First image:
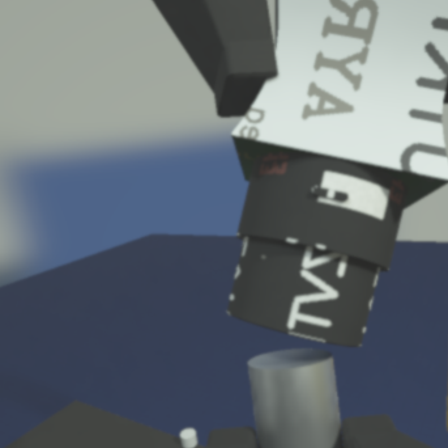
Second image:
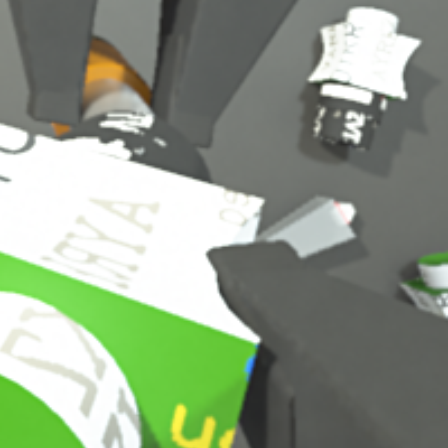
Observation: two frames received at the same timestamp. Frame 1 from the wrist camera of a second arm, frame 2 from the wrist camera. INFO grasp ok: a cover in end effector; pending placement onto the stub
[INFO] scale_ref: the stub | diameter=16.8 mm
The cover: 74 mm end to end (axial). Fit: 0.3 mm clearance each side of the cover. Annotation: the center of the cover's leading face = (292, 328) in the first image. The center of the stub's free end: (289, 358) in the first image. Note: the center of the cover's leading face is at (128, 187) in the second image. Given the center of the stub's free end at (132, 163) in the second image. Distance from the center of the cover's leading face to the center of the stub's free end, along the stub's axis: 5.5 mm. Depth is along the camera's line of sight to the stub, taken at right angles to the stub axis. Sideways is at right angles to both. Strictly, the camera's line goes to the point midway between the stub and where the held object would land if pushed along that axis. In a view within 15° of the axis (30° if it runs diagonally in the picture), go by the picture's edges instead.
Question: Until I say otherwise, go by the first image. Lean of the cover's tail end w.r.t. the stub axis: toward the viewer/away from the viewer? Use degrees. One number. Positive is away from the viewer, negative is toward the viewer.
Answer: 3
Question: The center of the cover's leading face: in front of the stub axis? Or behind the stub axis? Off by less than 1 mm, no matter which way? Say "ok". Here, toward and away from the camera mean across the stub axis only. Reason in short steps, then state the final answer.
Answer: The first image: leading end at (292, 328), stub at (289, 358)
The second image: leading end at (128, 187), stub at (132, 163)
Let g be the gap along the axis, d the offset away from the first image's camera, and s the offset to the right in the first image
s ≈ 1.3 mm
In the first image it looks 5.9 mm out along the axis: 0.98 g + 0.22 d = 5.9
In the second image it looks -2.7 mm across the axis (right is positive): -0.63 d - 0.77 s = -2.7
Solving: g = 5.4 mm, d = 2.7 mm
=> behind
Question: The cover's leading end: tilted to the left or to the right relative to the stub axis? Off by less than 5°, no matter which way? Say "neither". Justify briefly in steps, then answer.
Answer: Leading end at (292, 328)
50 mm back along its center line: (349, 89)
If it were straight, that would be at (261, 82)
The difference has a component of 88.0 px to the right
At about 5.02 px/mm, that's 88.0 / 5.02 = 17.5 mm
Its tail end leans asin(17.5 / 50) = 20° that way, so its leading end points to the left
=> left
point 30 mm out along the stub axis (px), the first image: (270, 208)
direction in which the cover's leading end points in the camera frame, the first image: [-0.23, 0.97, 0.01]
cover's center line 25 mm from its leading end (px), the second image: (98, 246)
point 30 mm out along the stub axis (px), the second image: (176, 238)
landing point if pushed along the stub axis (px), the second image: (122, 175)
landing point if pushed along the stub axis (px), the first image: (295, 354)
